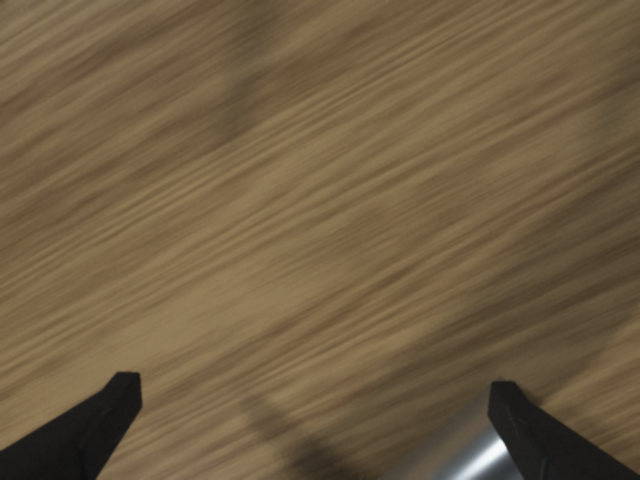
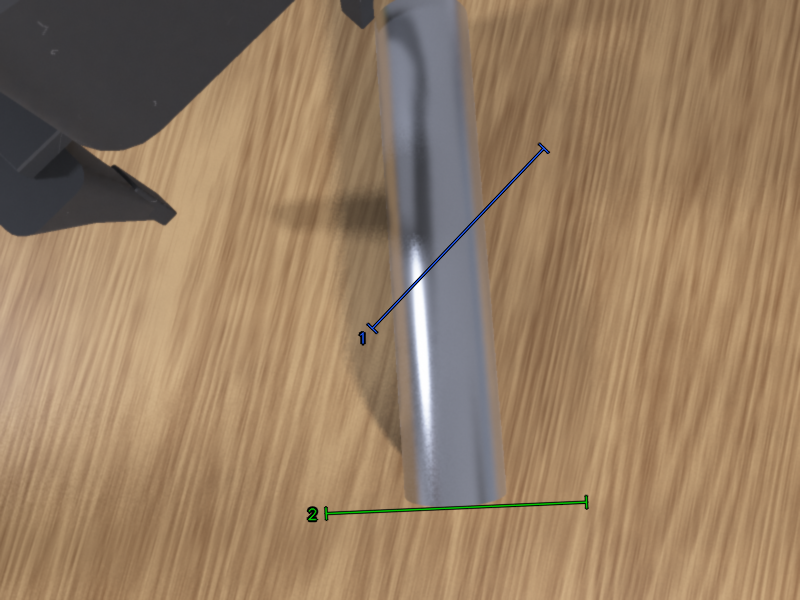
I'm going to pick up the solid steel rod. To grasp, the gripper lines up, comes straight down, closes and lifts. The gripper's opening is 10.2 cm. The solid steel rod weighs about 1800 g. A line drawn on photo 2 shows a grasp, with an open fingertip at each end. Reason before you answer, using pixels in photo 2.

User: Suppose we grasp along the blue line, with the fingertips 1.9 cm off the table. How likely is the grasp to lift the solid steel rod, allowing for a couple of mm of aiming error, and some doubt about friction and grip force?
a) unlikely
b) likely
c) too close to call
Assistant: Open fingertips: (372, 328) and (543, 148)
Way in: clear.
The fingers overlap it by 2.0 cm from their tips.
They meet a corner or a slope.
That's too steep for friction to hold.
Answer: a
